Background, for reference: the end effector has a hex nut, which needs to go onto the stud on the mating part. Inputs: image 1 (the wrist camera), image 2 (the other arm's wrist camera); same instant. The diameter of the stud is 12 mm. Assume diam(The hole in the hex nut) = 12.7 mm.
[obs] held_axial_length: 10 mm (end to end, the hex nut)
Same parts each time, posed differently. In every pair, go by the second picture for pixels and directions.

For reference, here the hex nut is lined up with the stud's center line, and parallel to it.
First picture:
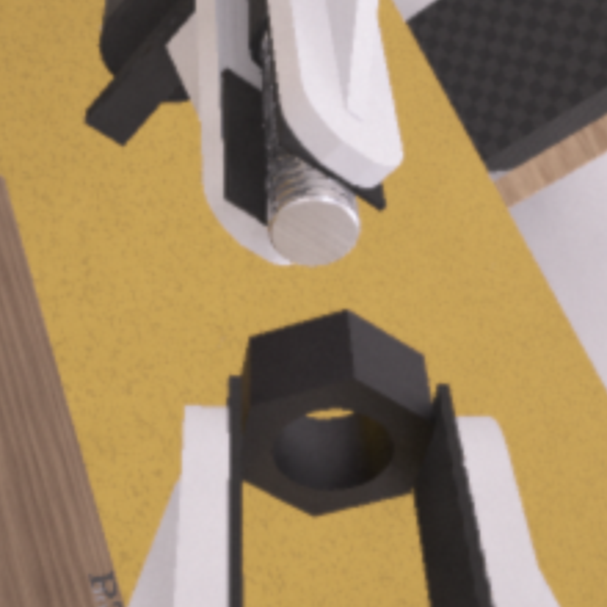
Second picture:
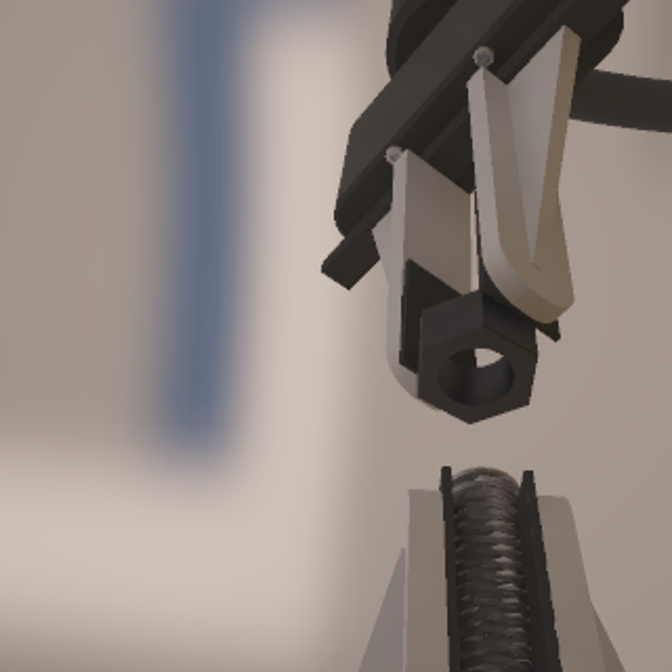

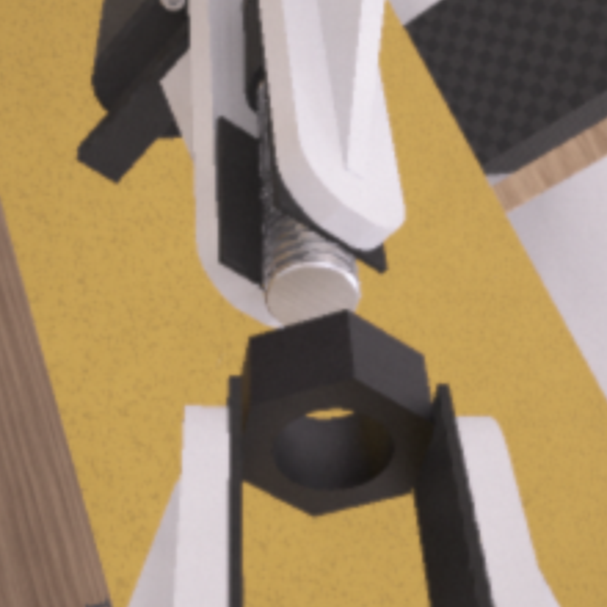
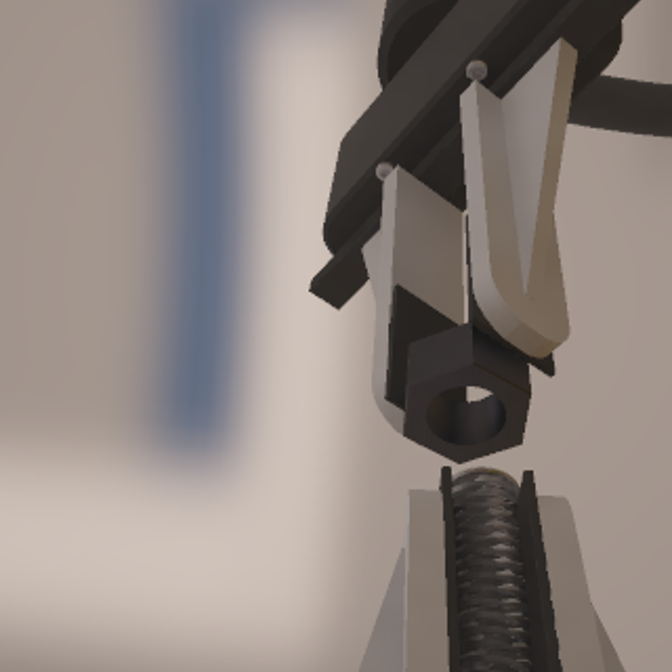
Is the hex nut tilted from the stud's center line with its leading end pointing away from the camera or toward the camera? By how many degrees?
0.0°
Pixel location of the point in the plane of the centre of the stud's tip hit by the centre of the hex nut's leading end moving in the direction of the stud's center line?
[467, 489]
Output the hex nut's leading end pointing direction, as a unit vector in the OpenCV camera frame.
[-0.04, 0.57, -0.82]

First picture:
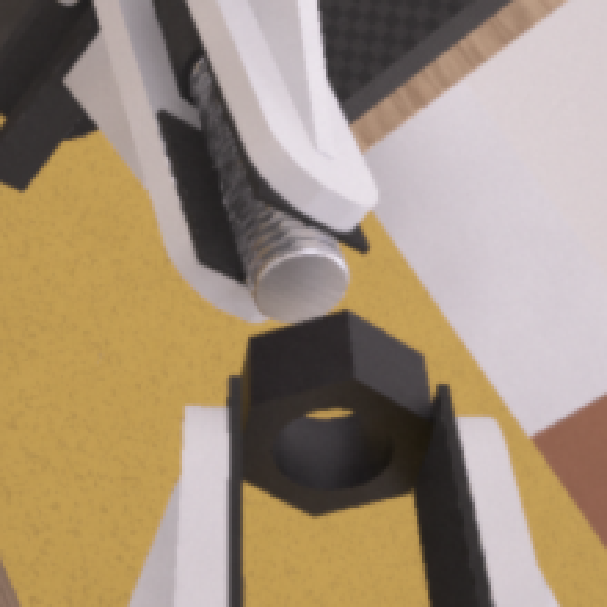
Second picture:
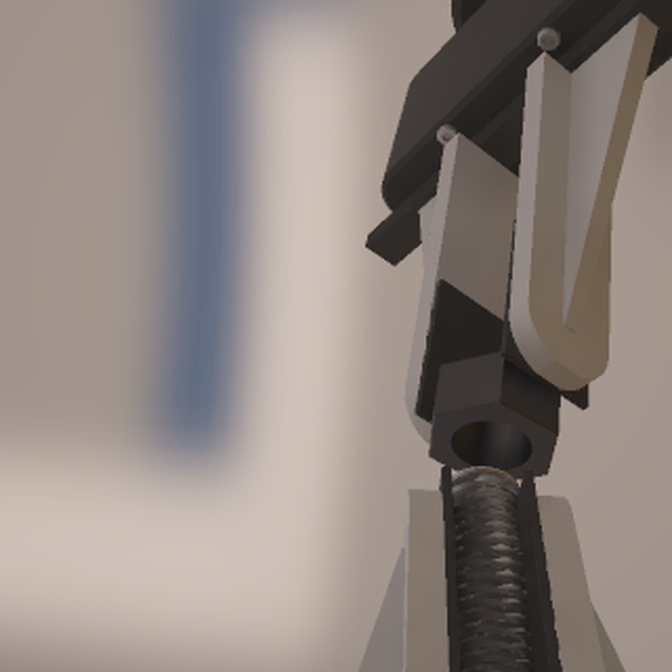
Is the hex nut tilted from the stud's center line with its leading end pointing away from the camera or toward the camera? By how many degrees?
away, 7.9°
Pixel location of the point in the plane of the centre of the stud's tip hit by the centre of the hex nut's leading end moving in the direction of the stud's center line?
[494, 503]
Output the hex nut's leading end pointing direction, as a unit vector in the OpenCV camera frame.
[-0.15, 0.68, -0.71]

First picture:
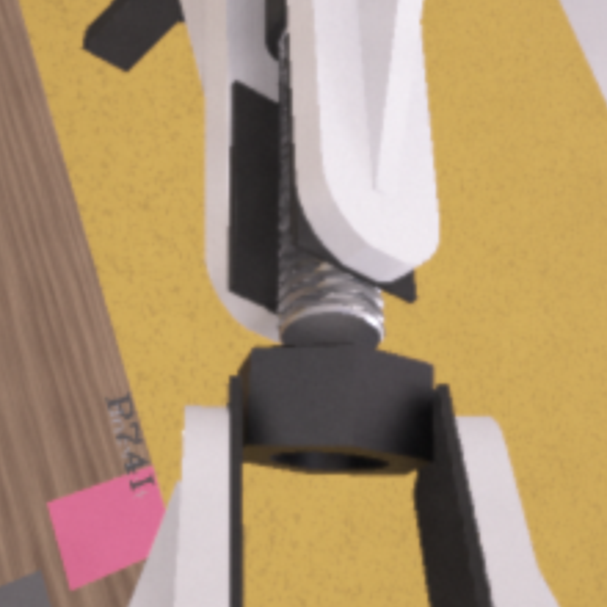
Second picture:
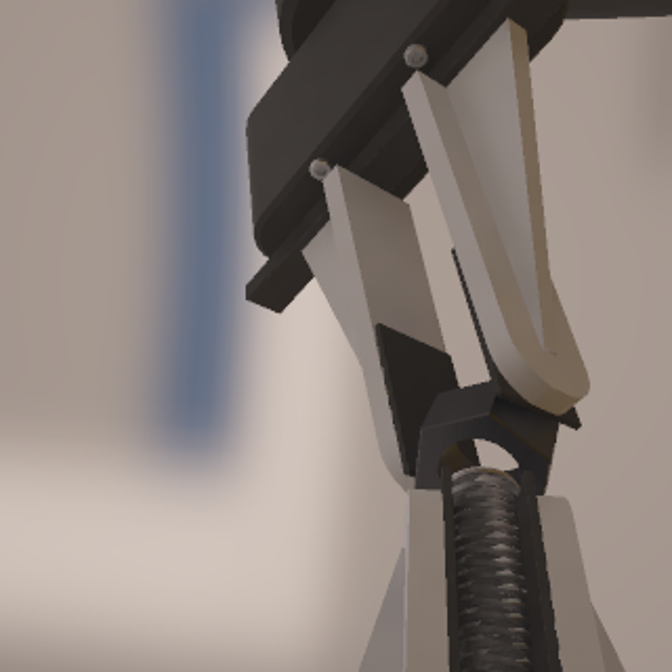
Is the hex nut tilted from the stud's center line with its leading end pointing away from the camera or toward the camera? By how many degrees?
toward, 11.2°
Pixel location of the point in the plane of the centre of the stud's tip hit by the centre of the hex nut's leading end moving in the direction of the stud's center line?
[480, 493]
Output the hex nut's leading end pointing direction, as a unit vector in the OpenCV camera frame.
[-0.29, 0.40, -0.87]

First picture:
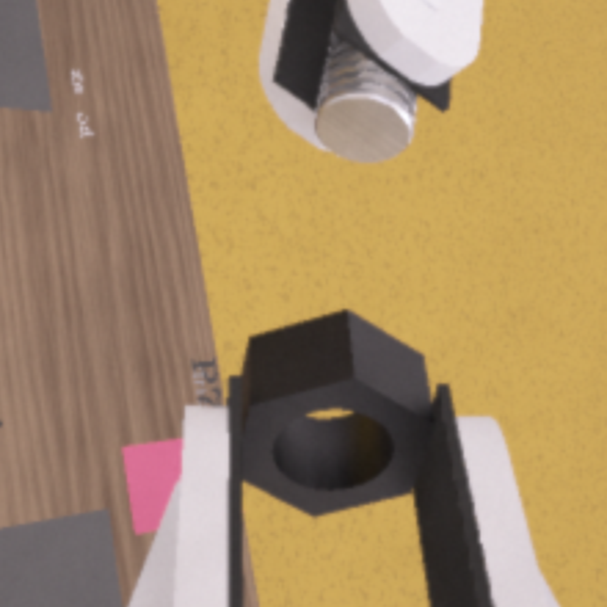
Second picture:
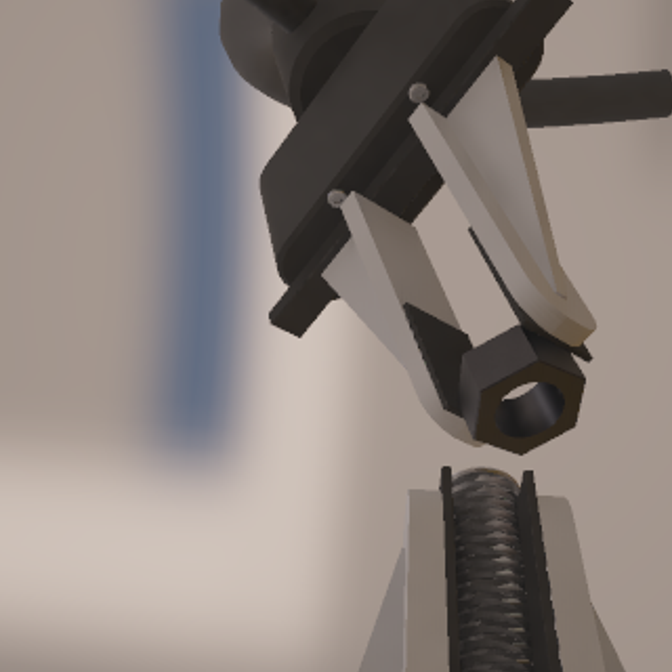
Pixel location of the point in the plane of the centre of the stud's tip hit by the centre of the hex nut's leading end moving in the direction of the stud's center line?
[543, 532]
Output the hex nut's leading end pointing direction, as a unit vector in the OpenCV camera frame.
[0.22, 0.55, -0.80]

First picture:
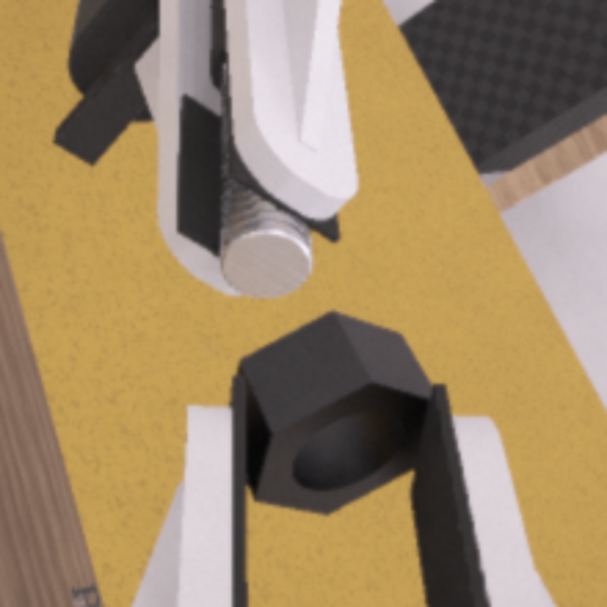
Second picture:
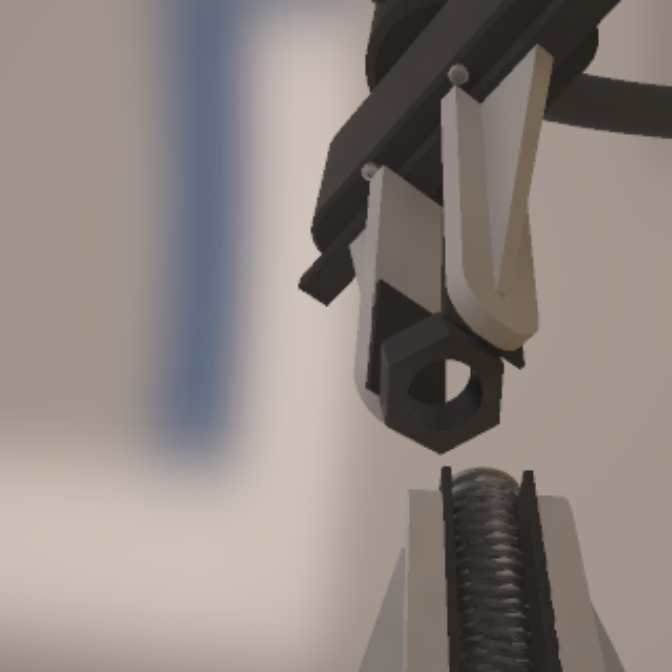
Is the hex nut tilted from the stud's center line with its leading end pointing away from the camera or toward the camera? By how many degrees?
toward, 17.1°
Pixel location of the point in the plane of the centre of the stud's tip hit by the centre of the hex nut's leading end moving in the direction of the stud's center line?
[444, 498]
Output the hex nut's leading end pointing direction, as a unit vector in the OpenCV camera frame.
[0.12, 0.30, -0.95]
